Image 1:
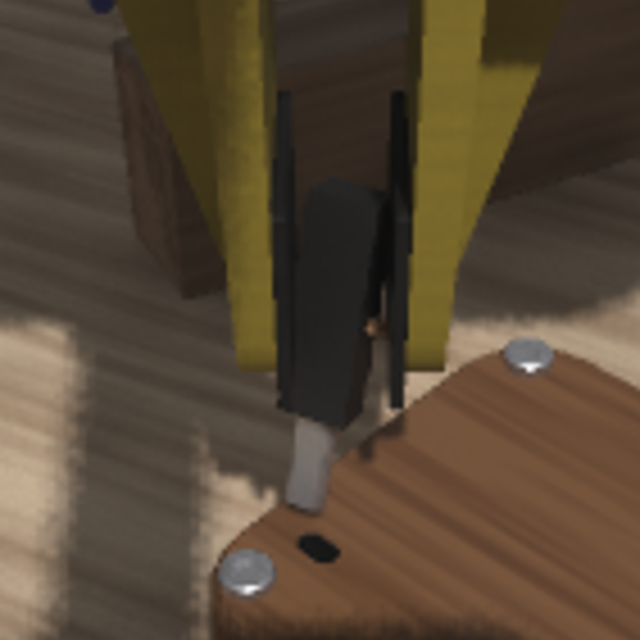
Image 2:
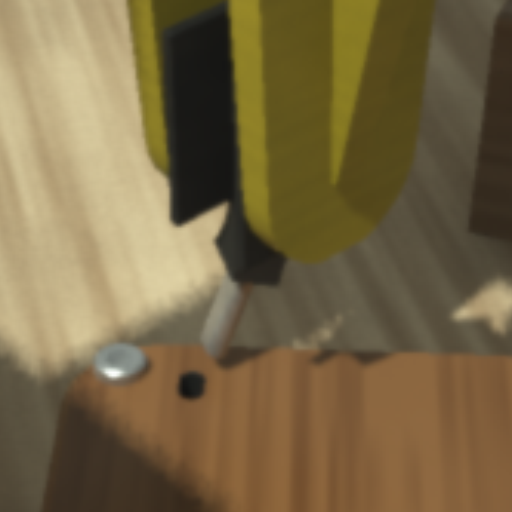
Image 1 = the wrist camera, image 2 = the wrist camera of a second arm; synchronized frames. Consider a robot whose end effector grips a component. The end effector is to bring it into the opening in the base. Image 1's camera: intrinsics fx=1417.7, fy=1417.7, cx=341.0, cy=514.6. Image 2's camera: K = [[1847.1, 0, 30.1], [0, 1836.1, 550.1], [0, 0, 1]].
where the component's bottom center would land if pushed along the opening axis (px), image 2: (212,365)
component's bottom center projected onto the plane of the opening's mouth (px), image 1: (305,519)
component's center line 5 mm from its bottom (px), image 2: (229,305)
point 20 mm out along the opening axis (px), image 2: (193,213)

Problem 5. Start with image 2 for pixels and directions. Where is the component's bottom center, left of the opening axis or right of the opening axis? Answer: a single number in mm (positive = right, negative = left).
2.0

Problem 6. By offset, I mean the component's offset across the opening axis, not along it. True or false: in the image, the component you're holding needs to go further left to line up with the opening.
True
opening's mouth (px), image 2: (191,385)
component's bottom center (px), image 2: (213,346)

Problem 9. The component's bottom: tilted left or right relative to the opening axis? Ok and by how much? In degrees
left, 17 degrees

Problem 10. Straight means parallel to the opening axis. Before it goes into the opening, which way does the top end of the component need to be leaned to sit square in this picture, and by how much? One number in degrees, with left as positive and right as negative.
17°
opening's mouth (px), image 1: (318,548)
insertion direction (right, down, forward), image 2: [0.05, 0.73, 0.68]
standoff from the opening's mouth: 2.3 mm
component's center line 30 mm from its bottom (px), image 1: (353,198)
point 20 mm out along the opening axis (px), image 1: (314,387)
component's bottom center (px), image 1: (305,502)

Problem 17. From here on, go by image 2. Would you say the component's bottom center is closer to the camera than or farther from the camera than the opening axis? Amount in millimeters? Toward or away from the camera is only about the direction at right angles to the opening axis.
farther, 3.3 mm

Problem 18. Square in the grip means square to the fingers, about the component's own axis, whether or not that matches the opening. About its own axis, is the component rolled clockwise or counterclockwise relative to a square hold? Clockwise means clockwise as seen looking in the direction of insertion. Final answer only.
clockwise

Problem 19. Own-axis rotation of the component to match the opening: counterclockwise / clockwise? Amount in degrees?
Unclear from this view: probably between 39 degrees clockwise and 11 degrees clockwise. A closer look or another angle would help.

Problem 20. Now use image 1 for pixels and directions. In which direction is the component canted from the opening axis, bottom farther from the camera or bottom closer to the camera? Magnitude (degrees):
closer, 15 degrees
